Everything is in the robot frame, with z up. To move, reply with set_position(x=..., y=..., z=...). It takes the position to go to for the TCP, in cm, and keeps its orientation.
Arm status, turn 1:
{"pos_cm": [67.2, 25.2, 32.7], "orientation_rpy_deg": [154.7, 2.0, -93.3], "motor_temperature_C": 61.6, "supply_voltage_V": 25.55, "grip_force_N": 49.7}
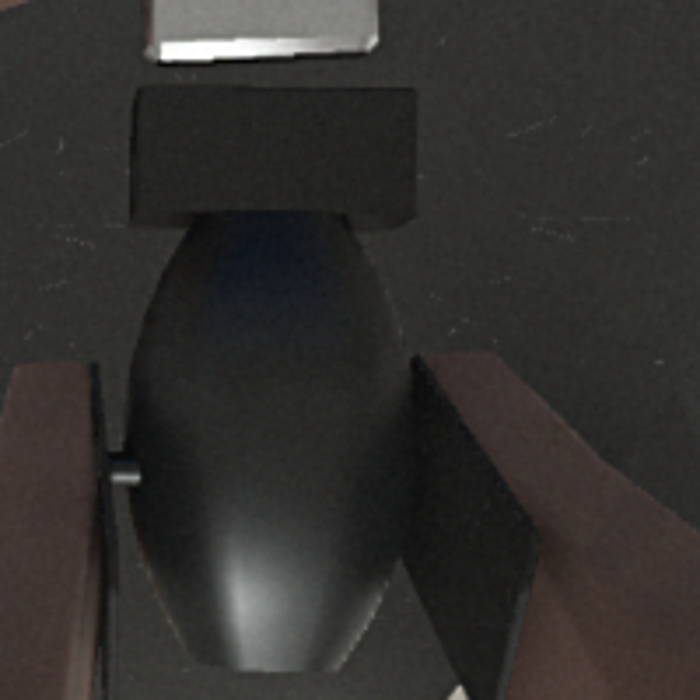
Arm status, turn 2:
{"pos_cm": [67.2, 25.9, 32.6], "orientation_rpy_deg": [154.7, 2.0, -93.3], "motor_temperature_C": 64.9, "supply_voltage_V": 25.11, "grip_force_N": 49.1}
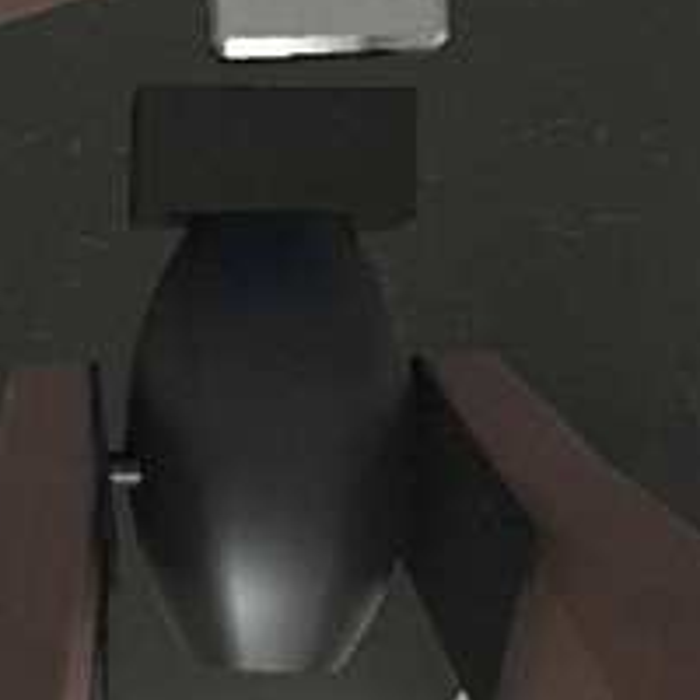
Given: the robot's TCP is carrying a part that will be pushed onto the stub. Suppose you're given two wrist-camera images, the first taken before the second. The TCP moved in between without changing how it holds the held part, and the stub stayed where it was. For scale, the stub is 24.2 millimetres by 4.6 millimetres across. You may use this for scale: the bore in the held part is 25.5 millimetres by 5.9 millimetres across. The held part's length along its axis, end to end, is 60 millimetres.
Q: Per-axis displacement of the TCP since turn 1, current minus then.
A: [0.0, 0.7, -0.1]
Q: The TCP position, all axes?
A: [67.2, 25.9, 32.6]
